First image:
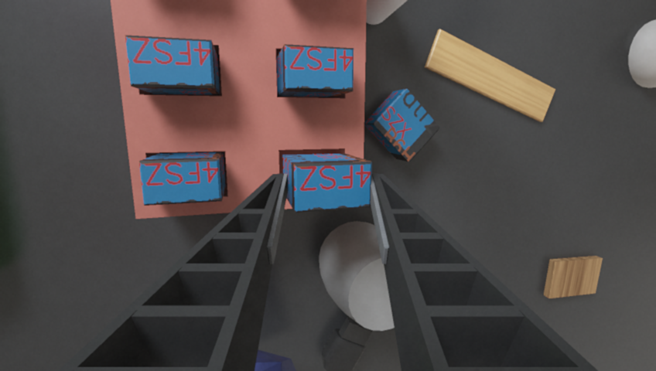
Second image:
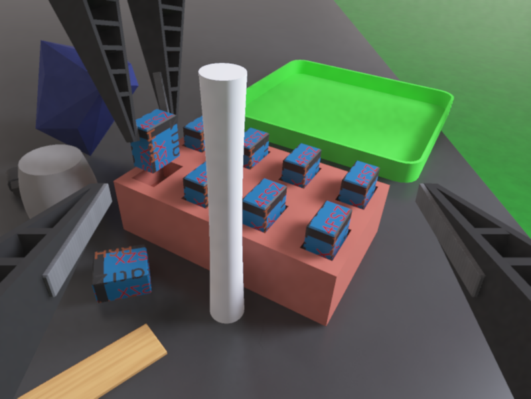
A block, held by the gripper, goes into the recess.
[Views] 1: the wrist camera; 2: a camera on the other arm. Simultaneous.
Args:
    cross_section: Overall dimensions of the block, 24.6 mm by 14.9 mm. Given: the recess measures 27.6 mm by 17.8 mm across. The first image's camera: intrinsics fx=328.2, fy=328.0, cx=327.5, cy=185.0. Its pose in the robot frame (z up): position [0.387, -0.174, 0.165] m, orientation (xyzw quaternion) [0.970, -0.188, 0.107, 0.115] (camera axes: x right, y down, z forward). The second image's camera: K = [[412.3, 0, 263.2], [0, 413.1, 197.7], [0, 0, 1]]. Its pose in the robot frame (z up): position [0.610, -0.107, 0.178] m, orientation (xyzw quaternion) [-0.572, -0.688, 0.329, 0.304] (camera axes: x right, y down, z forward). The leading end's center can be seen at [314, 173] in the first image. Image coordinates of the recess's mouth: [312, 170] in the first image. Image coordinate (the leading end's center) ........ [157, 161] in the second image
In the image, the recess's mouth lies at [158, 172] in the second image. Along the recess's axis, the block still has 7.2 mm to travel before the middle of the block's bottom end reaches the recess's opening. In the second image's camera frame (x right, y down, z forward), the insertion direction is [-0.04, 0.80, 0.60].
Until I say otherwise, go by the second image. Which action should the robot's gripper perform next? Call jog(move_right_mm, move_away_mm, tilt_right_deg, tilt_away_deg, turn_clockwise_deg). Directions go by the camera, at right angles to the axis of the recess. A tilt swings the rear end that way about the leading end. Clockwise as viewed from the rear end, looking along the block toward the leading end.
jog(-0.7, -0.5, 0, 0, 0)
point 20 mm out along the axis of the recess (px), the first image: [324, 178]
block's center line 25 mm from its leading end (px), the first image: [331, 184]
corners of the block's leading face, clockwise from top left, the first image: [284, 156], [343, 155], [342, 188], [285, 191]
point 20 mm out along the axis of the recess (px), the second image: [154, 144]
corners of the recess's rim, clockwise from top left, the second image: [131, 178], [161, 158], [183, 166], [153, 187]
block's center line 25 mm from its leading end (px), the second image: [152, 125]
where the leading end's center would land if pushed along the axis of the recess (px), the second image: [159, 171]
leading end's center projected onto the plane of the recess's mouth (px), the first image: [310, 170]
